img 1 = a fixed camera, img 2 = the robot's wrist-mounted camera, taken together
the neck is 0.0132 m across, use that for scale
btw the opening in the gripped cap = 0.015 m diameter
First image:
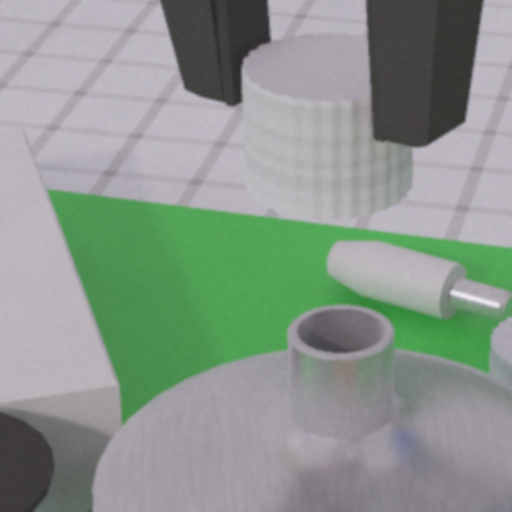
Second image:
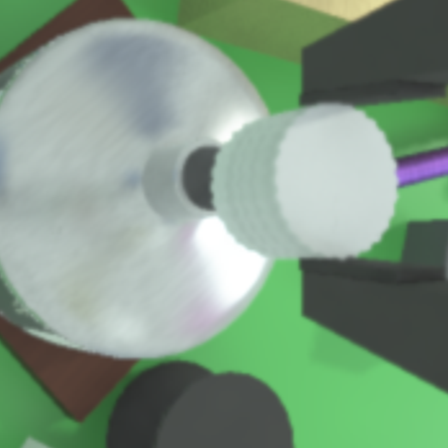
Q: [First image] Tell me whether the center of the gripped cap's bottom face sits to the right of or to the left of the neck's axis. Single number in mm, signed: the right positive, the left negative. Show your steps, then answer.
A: Leading end at (329, 181), neck at (341, 330)
Gap along the axis ≈ 19.1 mm
Pushed straight on, it lands at (330, 318)
Its miss has a component of 10.9 px to the left
Scale that way ≈ 8.12 px/mm
Offset = 10.9 / 8.12 = 1.3 mm
=> -1.3

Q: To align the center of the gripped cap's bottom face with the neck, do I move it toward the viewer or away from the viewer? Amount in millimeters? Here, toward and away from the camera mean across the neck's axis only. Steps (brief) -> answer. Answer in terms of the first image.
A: The first image: leading end at (329, 181), neck at (341, 330)
The second image: leading end at (271, 187), neck at (210, 177)
Let g be the gap along the axis, d the offset away from the first image's camera, and s the offset to the right in the first image
s ≈ -1.3 mm
In the first image it looks 17.9 mm out along the axis: 0.86 g + 0.51 d = 17.9
In the second image it looks 8.4 mm out along the axis: 0.52 g - 0.74 d - 0.42 s = 8.4
Solving: g = 19.1 mm, d = 2.8 mm
=> toward, 2.8 mm

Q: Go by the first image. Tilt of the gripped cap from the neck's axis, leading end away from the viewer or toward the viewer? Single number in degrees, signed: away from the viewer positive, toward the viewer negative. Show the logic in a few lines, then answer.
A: If it were straight, the gripped cap would be seen about 63° from end-on
It's seen about 63° from end-on
Its rear end leans 63 - 63 = 0°
=> 0
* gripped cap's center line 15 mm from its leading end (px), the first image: (328, 66)
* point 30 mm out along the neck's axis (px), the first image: (340, 109)
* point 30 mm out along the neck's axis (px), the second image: (327, 161)
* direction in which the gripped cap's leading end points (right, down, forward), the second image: [-0.49, 0.07, 0.87]
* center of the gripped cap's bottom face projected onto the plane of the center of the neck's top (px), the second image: (202, 195)

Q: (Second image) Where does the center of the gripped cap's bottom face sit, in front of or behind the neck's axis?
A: in front

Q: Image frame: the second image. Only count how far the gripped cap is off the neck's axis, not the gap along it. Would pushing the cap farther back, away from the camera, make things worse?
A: No

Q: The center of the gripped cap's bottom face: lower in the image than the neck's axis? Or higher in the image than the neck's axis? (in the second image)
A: lower

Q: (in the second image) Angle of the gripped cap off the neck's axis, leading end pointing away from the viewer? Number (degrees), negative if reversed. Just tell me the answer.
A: 0
